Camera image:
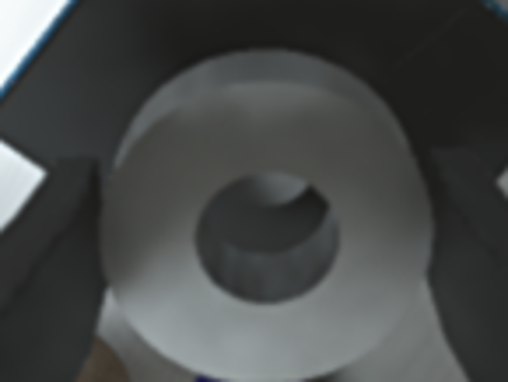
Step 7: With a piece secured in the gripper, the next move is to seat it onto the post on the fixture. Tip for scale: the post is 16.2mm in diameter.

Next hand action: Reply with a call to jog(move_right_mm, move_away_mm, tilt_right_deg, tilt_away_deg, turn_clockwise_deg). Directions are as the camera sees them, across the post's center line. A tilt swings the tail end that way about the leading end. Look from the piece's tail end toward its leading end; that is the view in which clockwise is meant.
jog(0.1, -1.3, -1, 1, 0)
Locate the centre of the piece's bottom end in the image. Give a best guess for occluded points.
(265, 195)
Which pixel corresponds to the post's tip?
(265, 161)
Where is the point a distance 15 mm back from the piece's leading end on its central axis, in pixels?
(267, 237)
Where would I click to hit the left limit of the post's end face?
(216, 162)
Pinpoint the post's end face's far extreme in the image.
(266, 206)
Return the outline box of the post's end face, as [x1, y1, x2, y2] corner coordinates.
[216, 115, 314, 206]
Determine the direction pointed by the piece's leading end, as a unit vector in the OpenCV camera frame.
[-0.07, -0.30, 0.95]
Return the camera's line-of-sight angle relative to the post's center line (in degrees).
23 degrees
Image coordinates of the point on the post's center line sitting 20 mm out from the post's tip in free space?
(266, 215)
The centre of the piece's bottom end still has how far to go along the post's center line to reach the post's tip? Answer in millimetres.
10 mm
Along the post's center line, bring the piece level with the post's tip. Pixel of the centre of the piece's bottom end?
(265, 168)
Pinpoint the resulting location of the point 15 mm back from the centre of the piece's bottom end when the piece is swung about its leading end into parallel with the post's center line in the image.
(266, 239)
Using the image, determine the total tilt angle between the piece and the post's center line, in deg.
1 degree
